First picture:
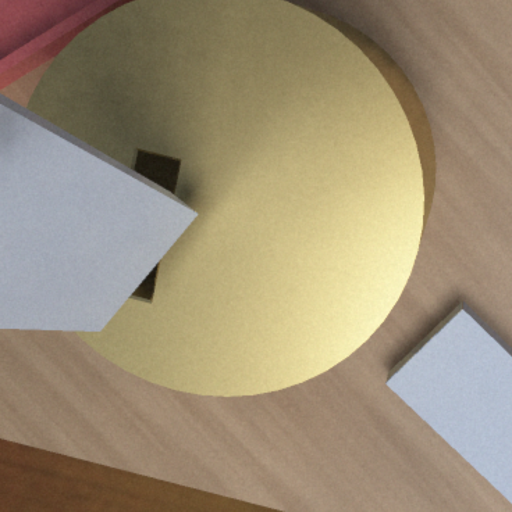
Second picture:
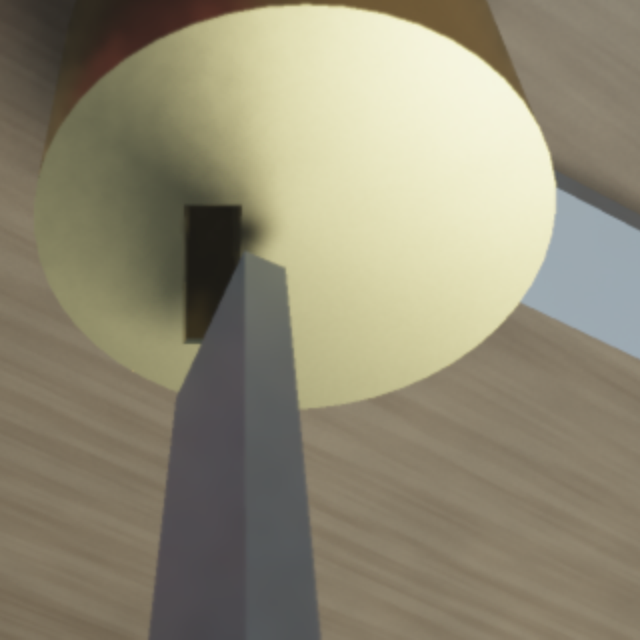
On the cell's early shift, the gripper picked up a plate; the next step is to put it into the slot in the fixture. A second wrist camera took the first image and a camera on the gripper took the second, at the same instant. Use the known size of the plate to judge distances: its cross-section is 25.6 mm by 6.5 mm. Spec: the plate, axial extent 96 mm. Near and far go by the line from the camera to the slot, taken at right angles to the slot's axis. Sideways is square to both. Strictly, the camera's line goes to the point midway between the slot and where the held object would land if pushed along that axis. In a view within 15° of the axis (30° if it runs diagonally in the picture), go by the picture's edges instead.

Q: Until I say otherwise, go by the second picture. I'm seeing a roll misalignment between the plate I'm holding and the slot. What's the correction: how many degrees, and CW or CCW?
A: 23° CCW
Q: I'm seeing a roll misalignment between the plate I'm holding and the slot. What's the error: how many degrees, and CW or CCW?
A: 23° CW
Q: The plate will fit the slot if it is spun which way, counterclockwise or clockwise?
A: counterclockwise
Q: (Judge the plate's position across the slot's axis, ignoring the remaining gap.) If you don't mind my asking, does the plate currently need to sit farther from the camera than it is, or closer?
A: closer
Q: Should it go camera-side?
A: Yes.
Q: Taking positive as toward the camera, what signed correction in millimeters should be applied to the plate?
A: +3.9 mm
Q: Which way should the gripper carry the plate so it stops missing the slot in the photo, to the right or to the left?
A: It should carry it to the left.
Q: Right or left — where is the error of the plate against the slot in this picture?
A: Right
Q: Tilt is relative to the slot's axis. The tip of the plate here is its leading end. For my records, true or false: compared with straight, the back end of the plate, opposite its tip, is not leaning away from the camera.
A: True
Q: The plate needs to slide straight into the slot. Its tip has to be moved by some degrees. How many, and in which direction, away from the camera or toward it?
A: 20 degrees, toward the camera.
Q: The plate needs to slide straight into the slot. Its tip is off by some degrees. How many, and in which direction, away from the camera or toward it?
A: 20 degrees, away from the camera.
